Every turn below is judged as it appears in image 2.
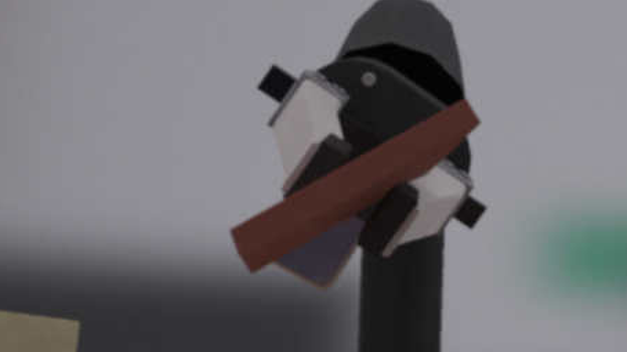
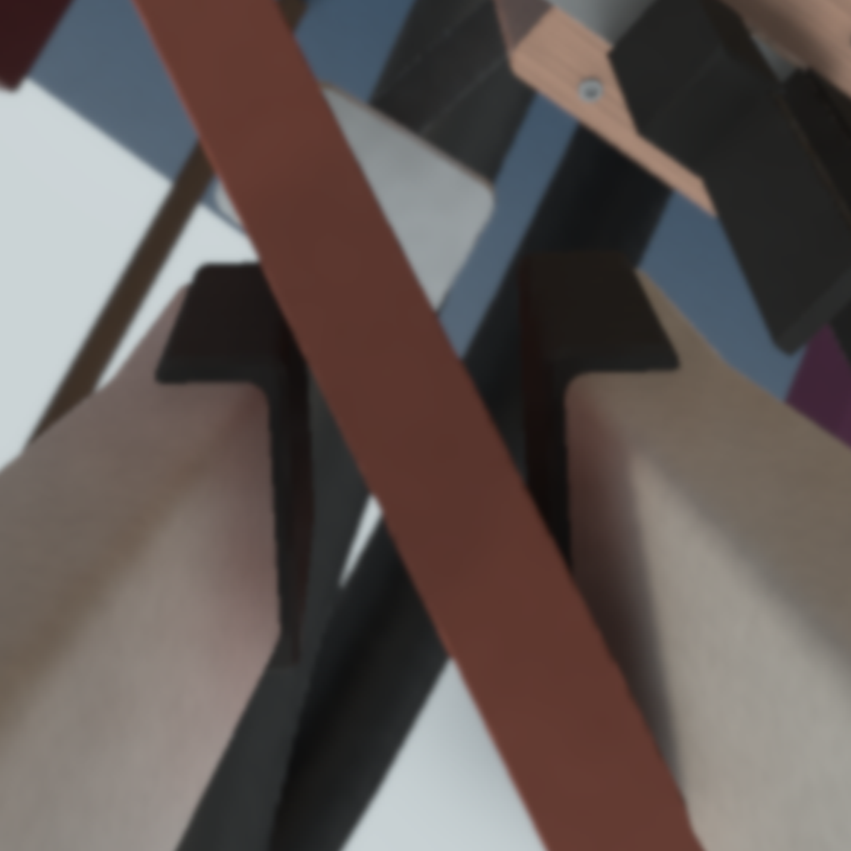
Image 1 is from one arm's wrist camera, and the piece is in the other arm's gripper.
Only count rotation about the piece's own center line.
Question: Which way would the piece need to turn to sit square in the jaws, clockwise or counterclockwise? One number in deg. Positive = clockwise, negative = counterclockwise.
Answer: 25
